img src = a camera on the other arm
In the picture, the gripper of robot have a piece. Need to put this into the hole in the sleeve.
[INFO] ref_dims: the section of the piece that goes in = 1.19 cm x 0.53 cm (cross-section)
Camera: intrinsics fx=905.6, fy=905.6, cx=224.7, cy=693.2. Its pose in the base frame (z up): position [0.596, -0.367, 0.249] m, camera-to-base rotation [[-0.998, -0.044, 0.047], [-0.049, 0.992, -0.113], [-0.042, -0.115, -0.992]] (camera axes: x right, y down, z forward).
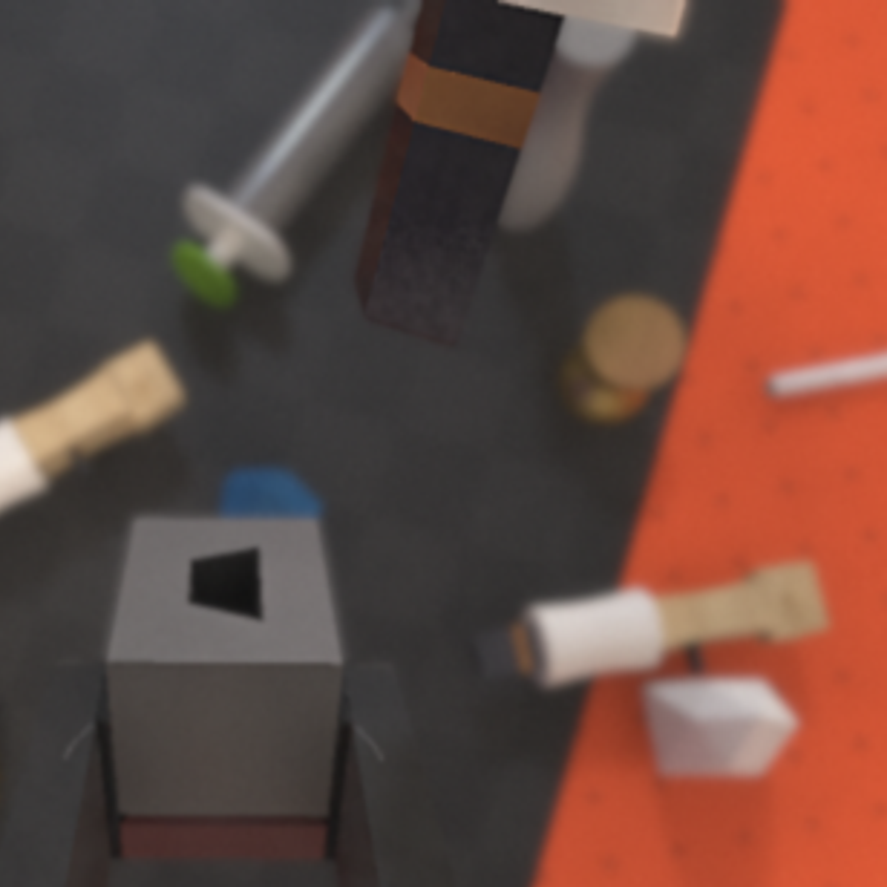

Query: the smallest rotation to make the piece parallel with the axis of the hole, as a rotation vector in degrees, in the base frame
[3, 6, 7]
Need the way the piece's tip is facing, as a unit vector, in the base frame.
[0.16, 0.68, -0.71]
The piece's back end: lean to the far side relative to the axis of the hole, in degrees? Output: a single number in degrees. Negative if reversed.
-3
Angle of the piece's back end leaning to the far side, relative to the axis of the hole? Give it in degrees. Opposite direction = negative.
-3
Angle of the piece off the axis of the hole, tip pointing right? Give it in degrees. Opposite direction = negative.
-9
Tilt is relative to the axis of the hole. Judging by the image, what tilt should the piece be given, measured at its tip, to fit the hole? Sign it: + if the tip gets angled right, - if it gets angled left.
9°
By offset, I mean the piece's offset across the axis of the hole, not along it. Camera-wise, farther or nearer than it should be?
Nearer
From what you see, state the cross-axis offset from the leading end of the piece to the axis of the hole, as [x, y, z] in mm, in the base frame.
[11.5, -8.2, -8.8]
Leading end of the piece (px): (398, 309)
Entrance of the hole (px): (225, 581)
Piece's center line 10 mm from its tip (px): (449, 126)
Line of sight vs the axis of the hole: 61°
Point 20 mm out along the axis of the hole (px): (227, 357)
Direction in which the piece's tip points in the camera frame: [-0.16, 0.75, 0.64]
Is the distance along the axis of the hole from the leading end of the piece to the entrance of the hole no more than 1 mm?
No
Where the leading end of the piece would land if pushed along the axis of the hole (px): (358, 660)
